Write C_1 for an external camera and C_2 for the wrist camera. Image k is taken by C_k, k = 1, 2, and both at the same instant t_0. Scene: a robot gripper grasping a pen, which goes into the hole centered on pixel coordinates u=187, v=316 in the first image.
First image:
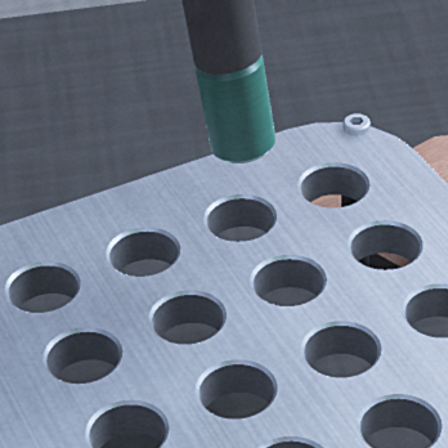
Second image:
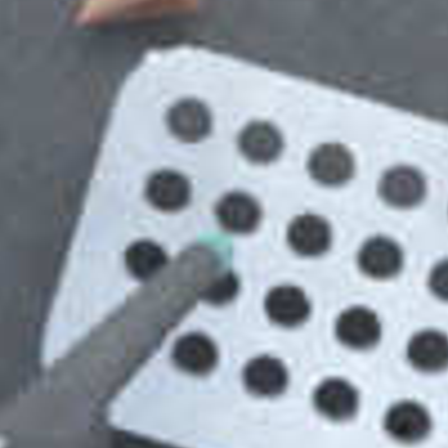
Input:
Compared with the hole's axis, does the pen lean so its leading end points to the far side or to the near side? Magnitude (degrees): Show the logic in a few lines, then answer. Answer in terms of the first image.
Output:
If it were straight, the pen would be seen about 53° from end-on
It's seen about 59° from end-on
Its back end leans 59 - 53 = 6° to the far side, so its leading end points to the near side
So: Near side, 6 deg
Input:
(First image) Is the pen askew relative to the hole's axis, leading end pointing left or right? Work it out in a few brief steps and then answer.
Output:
Leading end at (244, 149)
10 mm back along its center line: (232, 84)
If it were straight, that would be at (240, 88)
The difference has a component of 7.4 px left
At about 7.65 px/mm, that's 7.4 / 7.65 = 1.0 mm
Its back end leans asin(1.0 / 10) = 6° that way, so its leading end points right
So: Right
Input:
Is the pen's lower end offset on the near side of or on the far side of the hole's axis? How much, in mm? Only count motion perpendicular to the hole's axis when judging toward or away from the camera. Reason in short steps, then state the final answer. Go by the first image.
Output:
The first image: leading end at (244, 149), hole at (187, 316)
The second image: leading end at (213, 251), hole at (216, 285)
Let g be the gap along the axis, d the offset away from the first image's camera, and s the offset to the right in the first image
s ≈ 9.7 mm
In the first image it looks 21.7 mm out along the axis: 0.73 g + 0.69 d - 0.02 s = 21.7
In the second image it looks -1.9 mm across the axis (right is positive): -0.89 d + 0.46 s = -1.9
Solving: g = 23.2 mm, d = 7.1 mm
So: Far side, 7.1 mm
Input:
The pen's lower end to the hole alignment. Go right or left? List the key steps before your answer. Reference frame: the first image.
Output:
Leading end at (244, 149), hole at (187, 316)
Gap along the axis ≈ 23.4 mm
Pushed straight in, it lands at (251, 278)
Its miss has a component of 67.0 px right
Scale that way ≈ 6.91 px/mm
Offset = 67.0 / 6.91 = 9.7 mm
So: Left
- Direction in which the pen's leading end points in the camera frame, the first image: [0.16, 0.75, 0.64]
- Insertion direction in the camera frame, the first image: [0.05, 0.69, 0.72]
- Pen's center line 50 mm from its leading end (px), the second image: (153, 311)
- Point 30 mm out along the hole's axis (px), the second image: (208, 319)
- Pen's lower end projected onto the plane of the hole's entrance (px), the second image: (219, 230)
